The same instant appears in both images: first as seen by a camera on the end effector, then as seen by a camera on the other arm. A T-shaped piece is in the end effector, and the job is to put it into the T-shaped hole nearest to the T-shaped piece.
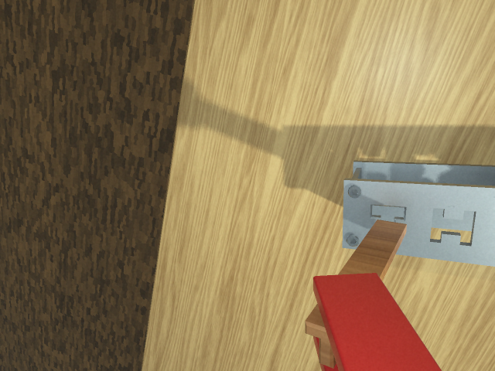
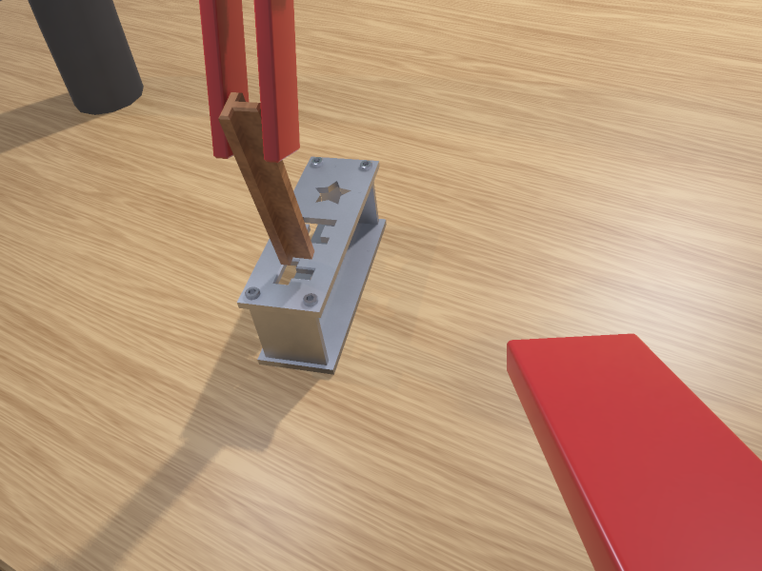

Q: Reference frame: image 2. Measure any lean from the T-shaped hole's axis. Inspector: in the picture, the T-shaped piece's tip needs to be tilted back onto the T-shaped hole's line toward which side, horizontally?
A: Left

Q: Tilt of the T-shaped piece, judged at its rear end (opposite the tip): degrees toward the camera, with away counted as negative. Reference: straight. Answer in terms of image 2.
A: 9°

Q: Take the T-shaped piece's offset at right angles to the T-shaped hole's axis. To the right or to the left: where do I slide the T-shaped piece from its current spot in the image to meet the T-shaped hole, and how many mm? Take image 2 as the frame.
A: To the left, 3.5 mm

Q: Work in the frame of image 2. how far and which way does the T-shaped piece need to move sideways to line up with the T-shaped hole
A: 3.5 mm left
